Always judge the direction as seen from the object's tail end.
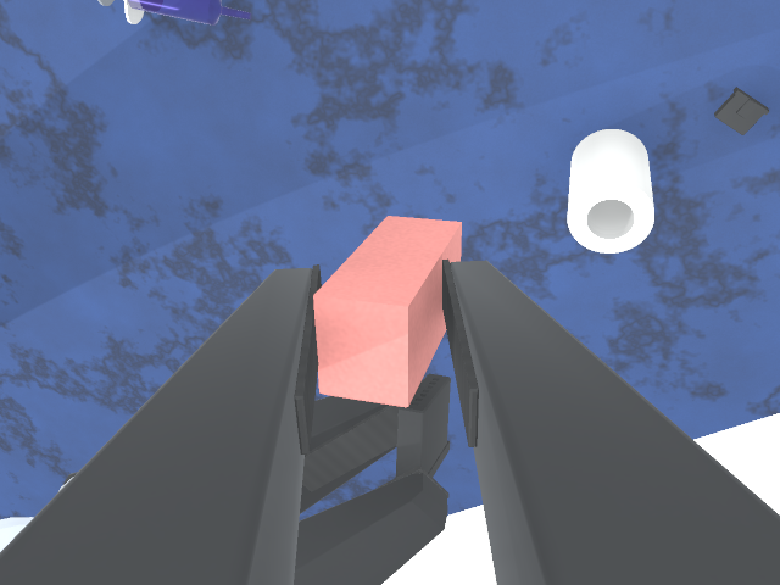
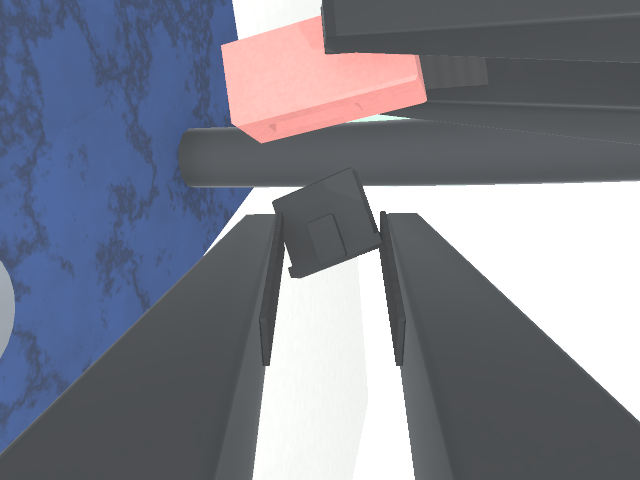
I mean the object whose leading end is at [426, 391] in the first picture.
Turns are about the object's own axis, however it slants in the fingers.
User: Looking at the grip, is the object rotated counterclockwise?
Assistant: yes
